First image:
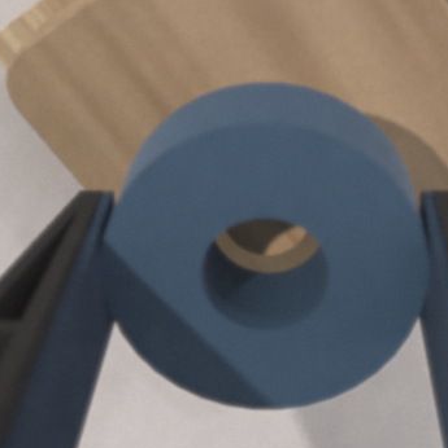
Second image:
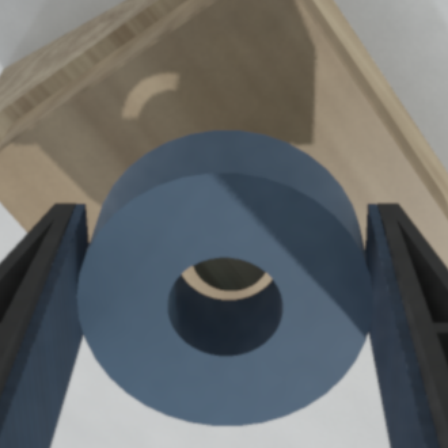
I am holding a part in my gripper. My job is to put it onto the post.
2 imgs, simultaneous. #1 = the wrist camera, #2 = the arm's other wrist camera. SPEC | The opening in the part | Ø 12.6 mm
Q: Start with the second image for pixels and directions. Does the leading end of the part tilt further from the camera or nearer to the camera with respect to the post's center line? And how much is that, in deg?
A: 0 degrees
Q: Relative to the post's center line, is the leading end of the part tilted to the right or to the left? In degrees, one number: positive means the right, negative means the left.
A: 0
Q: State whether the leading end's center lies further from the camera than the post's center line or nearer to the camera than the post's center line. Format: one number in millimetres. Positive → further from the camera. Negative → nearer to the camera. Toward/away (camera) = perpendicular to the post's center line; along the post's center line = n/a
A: 0
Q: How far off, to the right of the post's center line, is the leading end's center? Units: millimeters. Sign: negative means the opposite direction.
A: 0
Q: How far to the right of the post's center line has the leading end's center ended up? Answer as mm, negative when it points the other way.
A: 0
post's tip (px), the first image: [266, 216]
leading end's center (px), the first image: [268, 221]
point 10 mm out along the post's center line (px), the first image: [263, 259]
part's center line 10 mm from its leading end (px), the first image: [265, 265]
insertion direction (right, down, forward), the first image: [0.00, -0.42, 0.91]
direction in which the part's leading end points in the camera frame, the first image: [0.00, -0.42, 0.91]
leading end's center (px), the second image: [228, 254]
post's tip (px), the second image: [230, 257]
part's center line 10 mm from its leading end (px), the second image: [225, 297]
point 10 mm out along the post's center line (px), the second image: [228, 301]
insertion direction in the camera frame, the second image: [0.00, -0.44, 0.90]
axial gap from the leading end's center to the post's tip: 0 mm
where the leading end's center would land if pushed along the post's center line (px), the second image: [228, 253]
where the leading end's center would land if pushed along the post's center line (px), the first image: [268, 221]
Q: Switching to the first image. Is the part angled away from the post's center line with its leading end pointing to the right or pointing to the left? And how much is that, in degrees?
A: 0 degrees
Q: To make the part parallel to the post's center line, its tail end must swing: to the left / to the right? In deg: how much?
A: 0 degrees
